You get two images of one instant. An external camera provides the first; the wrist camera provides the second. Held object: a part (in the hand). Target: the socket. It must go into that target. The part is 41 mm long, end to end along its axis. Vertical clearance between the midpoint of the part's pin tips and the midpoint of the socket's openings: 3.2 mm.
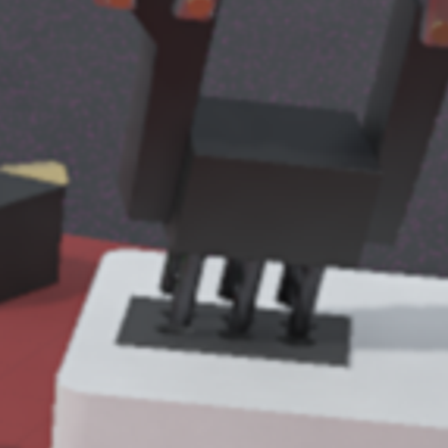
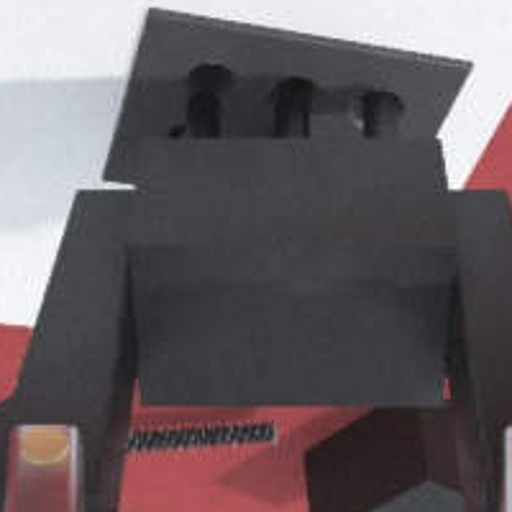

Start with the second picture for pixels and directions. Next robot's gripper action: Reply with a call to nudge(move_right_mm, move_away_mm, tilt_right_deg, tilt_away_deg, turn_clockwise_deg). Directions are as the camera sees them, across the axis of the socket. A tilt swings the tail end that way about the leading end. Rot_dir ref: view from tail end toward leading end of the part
nudge(-1.1, 0.1, 3, 15, 16)
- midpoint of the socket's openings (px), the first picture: (236, 326)
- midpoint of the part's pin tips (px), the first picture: (232, 311)
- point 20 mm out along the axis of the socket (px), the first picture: (244, 230)
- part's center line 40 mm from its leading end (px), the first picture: (276, 135)
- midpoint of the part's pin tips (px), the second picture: (291, 142)
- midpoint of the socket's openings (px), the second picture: (282, 127)
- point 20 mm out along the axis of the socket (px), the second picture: (293, 236)
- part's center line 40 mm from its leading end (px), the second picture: (291, 325)
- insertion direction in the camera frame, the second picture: [-0.08, -0.78, 0.62]
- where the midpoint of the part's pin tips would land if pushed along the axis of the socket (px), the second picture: (290, 125)
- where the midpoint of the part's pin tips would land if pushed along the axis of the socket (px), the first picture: (231, 327)
